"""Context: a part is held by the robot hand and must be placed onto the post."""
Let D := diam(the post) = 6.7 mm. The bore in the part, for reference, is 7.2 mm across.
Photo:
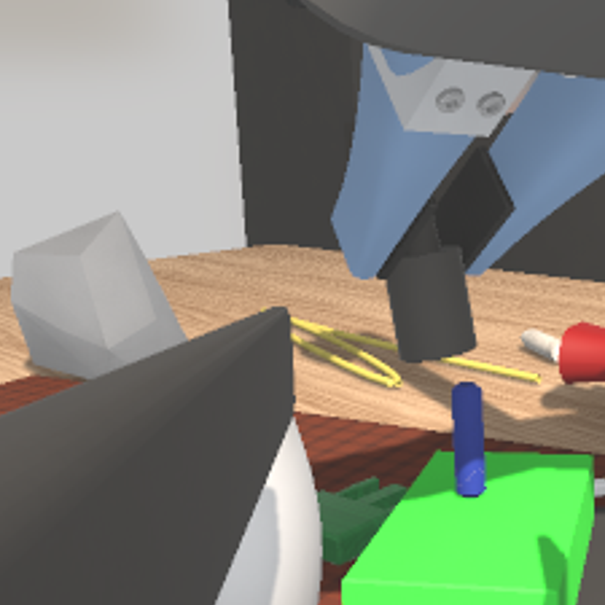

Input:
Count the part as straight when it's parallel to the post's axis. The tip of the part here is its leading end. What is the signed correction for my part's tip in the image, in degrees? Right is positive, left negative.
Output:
-7°
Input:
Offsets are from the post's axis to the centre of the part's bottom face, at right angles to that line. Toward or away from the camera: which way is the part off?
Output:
Away from the camera
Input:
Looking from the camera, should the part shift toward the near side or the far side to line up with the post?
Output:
Near side
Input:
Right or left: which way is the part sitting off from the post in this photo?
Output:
left
